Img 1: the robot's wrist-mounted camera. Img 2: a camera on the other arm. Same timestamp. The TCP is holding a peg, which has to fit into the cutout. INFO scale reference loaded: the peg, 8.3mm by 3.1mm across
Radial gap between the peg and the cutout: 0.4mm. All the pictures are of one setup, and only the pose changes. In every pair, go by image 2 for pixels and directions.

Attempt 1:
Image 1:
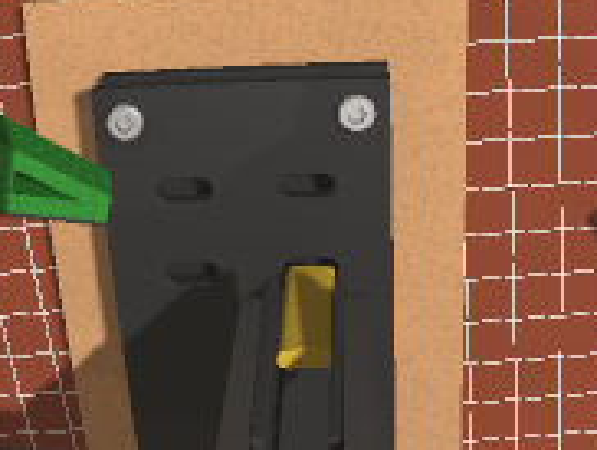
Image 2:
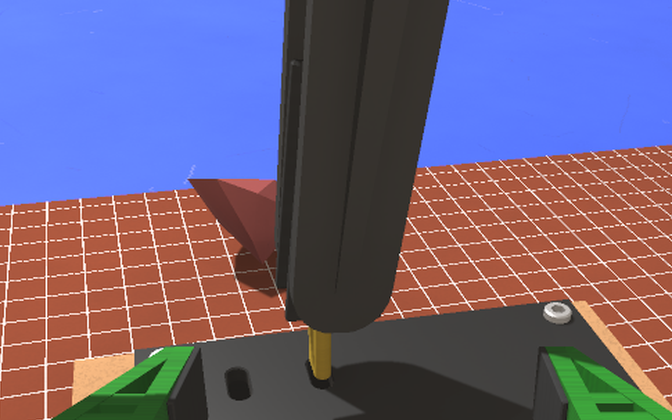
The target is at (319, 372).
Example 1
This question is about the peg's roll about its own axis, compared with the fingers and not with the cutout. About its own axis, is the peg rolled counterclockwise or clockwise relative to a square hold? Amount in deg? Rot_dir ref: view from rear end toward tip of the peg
0 deg
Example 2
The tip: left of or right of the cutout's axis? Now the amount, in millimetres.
0.0 mm
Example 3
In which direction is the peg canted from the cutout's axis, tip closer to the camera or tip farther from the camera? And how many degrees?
0 deg
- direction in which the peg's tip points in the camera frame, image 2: [-0.06, 0.79, 0.61]

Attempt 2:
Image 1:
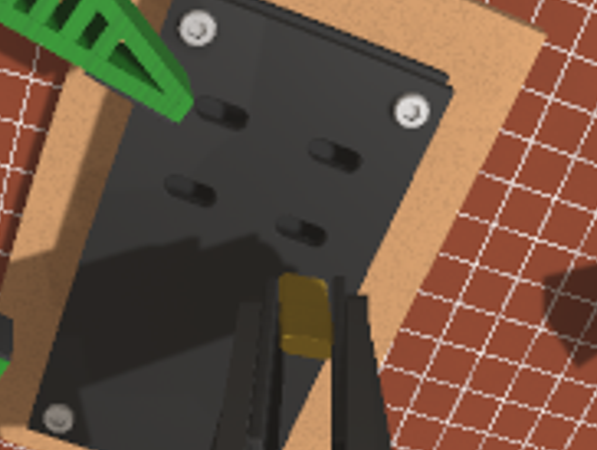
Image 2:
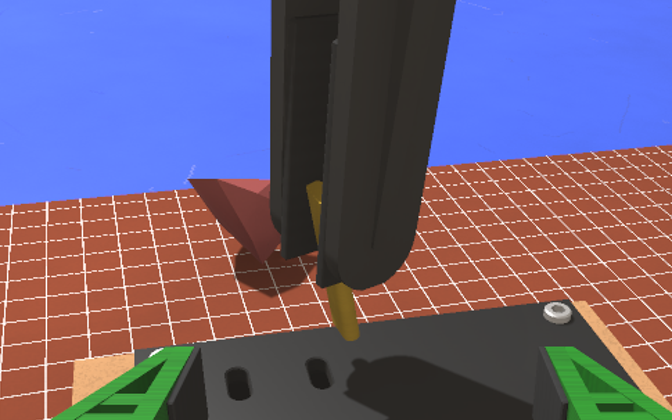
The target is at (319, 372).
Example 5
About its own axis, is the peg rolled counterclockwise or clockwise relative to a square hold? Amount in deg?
clockwise, 14 deg
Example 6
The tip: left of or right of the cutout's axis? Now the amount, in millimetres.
right, 4.9 mm
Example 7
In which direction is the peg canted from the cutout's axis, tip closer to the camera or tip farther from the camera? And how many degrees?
farther, 4 deg
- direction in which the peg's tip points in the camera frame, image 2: [0.09, 0.74, 0.67]

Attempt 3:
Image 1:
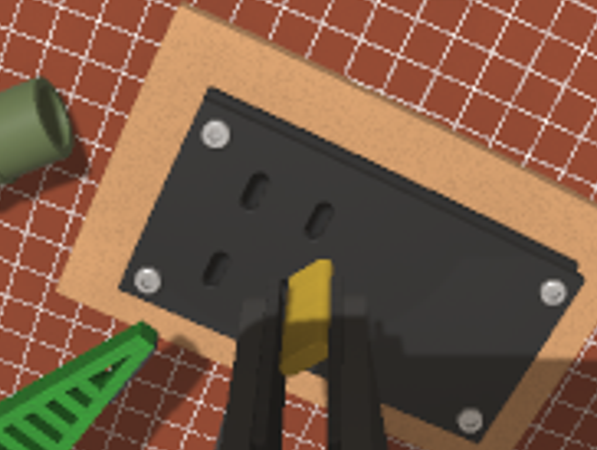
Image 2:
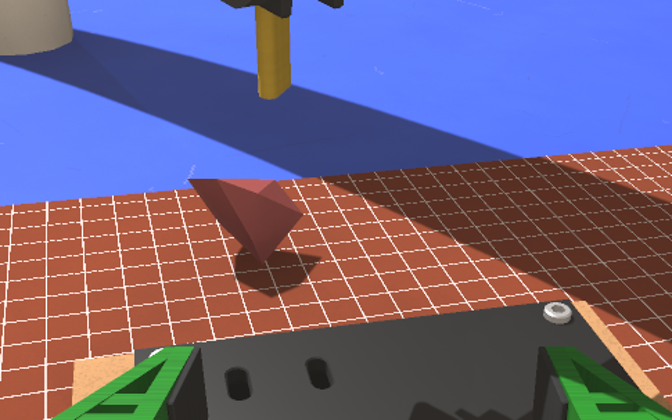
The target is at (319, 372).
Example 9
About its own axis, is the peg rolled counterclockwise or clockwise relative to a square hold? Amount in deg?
counterclockwise, 31 deg
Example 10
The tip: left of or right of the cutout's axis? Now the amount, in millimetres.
left, 6.7 mm
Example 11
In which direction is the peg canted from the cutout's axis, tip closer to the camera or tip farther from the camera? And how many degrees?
0 deg
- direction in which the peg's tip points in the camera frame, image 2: [-0.06, 0.79, 0.61]
